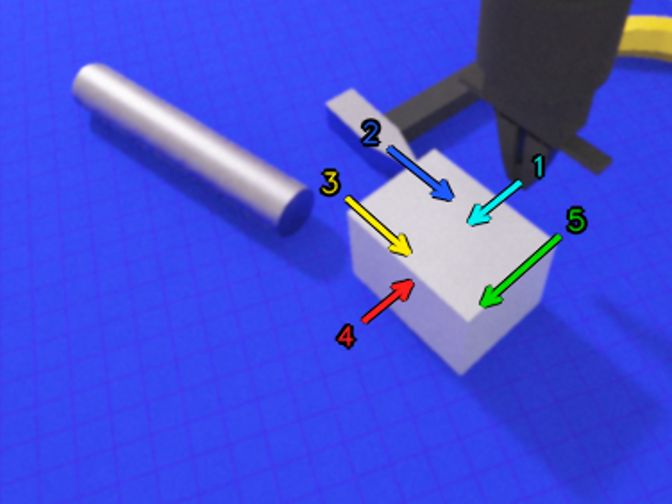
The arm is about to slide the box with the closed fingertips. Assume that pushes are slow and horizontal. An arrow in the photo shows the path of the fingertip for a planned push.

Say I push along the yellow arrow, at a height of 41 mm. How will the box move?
It slides, and turns counterclockwise by about 15° (seen from above).
